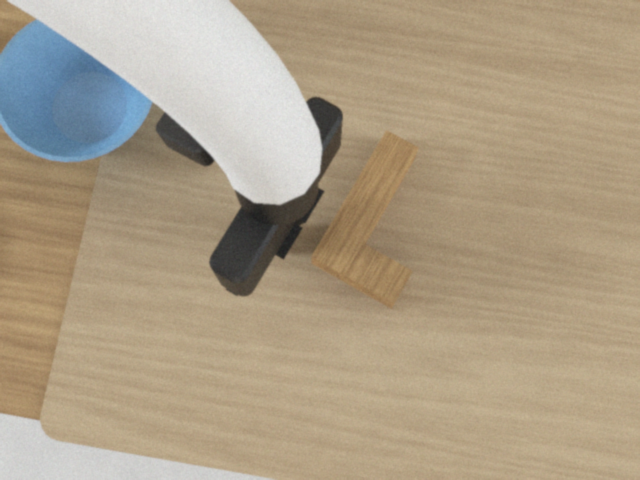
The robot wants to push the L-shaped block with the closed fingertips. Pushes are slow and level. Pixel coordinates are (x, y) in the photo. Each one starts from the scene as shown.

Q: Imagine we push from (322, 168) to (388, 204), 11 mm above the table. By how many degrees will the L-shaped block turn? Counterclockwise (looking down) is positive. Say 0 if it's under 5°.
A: -24

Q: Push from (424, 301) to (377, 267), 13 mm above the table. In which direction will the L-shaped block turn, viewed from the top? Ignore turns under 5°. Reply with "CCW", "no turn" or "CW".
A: CW

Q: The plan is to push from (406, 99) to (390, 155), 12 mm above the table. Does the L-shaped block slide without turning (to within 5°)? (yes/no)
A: yes

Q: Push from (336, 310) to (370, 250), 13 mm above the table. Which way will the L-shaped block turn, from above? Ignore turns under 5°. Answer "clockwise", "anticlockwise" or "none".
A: anticlockwise

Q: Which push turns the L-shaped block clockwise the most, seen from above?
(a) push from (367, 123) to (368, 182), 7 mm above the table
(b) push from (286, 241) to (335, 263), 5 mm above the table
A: (a)

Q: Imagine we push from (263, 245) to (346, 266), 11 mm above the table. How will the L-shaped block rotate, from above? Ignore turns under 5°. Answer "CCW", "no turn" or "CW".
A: CCW

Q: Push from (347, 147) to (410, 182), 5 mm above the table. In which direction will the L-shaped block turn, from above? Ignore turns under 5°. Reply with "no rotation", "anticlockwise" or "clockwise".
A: clockwise

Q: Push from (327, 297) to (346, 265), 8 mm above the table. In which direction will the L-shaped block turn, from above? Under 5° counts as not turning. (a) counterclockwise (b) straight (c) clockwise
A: b

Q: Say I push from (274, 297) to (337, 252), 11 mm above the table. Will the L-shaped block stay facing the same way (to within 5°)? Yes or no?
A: Yes

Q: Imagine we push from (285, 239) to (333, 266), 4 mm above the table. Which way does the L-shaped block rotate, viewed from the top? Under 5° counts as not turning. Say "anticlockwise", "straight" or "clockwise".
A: anticlockwise
